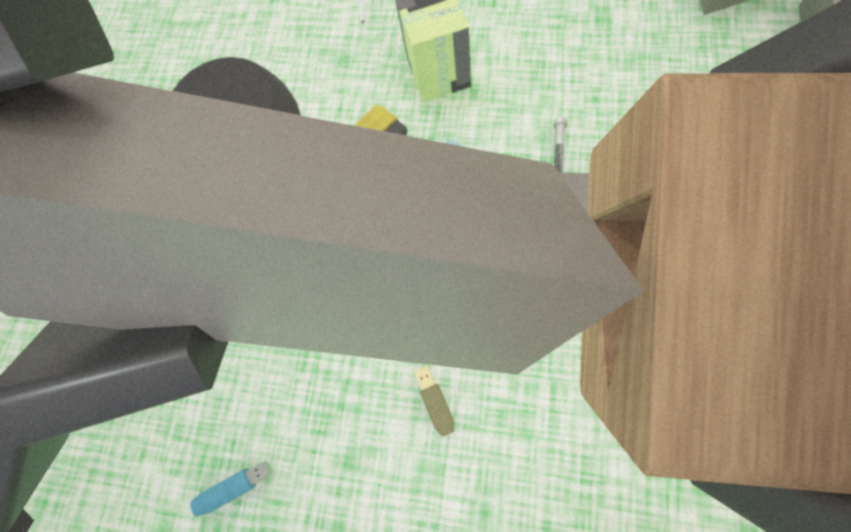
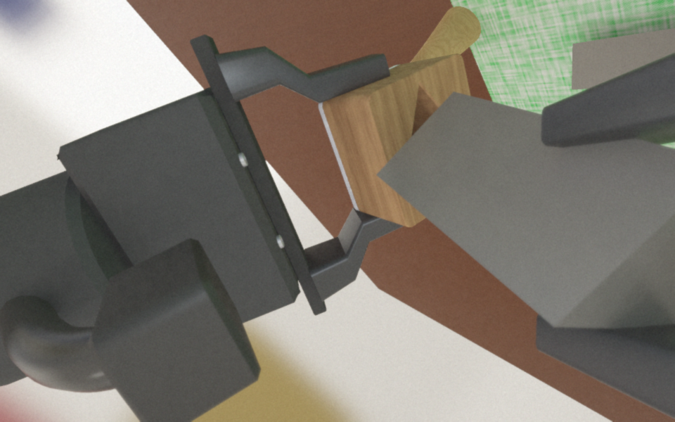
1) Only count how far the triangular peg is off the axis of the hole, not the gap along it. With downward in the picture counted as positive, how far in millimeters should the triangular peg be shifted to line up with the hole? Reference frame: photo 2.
-4 mm
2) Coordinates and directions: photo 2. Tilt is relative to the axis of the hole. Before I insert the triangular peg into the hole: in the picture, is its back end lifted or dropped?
Dropped
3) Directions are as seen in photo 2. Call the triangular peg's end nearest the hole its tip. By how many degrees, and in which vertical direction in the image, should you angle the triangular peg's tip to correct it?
13° down
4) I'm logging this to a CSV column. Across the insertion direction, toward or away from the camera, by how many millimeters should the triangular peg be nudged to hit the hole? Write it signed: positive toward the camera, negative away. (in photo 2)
-9
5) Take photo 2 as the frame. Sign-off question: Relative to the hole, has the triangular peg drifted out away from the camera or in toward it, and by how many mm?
In toward the camera, 9 mm
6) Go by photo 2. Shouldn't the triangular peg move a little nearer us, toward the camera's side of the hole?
No
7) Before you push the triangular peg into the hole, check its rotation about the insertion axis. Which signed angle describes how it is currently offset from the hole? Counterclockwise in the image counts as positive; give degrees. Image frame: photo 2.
-32°
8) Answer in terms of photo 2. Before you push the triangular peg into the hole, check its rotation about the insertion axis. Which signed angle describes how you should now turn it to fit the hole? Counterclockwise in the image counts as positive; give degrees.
+32°
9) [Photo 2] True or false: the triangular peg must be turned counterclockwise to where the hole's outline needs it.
True
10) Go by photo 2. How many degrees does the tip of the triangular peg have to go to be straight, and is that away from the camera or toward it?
12°, toward the camera
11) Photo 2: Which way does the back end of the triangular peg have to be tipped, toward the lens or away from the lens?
Away from the lens
